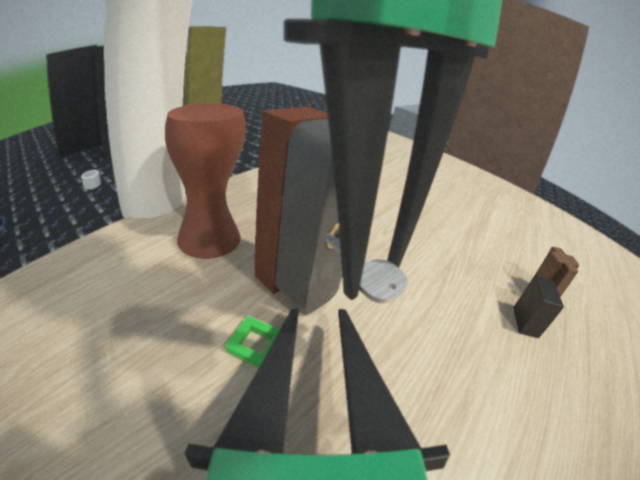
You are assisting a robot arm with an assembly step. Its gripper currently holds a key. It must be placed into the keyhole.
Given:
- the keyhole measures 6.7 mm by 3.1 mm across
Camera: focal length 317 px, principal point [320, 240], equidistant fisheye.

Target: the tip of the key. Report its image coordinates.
[327, 235]

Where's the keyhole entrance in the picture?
[338, 235]

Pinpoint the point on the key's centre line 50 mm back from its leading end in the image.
[395, 292]

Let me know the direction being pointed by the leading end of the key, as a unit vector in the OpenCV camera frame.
[-0.61, -0.53, 0.59]

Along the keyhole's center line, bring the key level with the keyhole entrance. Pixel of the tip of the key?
[323, 232]

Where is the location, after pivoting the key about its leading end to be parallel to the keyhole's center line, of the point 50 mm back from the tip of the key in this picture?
[402, 287]

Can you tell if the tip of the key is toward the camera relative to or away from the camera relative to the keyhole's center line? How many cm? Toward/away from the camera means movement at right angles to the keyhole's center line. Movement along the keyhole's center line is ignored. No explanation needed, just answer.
toward, 1.6 cm

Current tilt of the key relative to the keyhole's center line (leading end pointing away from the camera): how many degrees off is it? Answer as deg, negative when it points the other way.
6

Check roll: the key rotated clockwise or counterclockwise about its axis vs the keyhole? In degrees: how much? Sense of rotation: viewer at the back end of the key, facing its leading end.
Hard to tell from this view: probably between 21 degrees clockwise and 21 degrees counterclockwise. I'd look again from closer, or from another side.

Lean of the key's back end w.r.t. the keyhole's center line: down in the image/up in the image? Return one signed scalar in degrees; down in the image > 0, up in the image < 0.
4

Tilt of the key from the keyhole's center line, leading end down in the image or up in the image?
up
